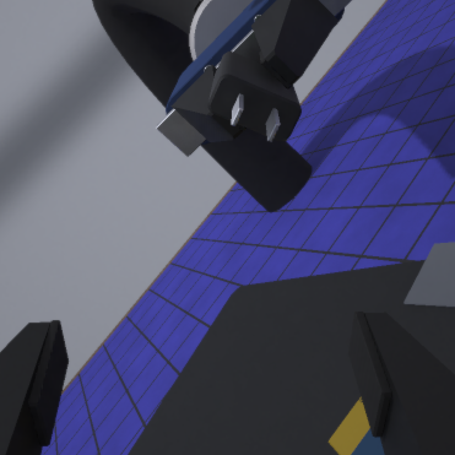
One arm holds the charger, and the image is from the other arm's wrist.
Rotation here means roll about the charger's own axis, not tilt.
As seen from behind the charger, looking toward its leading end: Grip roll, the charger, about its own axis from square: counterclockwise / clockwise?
Clockwise
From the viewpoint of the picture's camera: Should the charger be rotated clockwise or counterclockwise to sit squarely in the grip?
Clockwise
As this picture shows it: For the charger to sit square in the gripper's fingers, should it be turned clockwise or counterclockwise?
Clockwise
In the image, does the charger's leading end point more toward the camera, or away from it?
Toward
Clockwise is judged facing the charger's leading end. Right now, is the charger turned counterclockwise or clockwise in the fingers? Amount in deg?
Counterclockwise, 21°
